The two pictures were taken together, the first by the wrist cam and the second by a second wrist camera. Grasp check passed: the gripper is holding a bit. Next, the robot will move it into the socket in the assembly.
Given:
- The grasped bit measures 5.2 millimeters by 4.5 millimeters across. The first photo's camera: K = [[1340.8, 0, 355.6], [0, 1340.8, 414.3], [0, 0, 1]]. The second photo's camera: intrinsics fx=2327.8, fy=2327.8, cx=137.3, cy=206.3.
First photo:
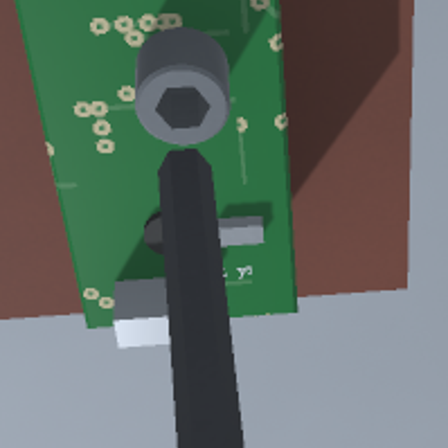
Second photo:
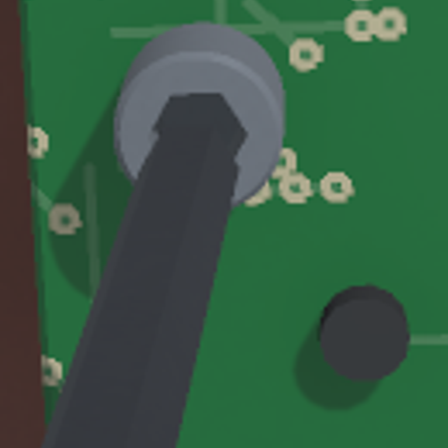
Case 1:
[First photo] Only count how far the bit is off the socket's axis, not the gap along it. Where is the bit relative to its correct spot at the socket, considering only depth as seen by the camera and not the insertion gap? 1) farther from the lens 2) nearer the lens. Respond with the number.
1
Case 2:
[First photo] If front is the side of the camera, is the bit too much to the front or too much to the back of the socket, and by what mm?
Too much to the back, 1 mm.
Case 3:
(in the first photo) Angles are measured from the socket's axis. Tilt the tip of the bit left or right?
Right
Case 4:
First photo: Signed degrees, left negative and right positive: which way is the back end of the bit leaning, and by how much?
+2°
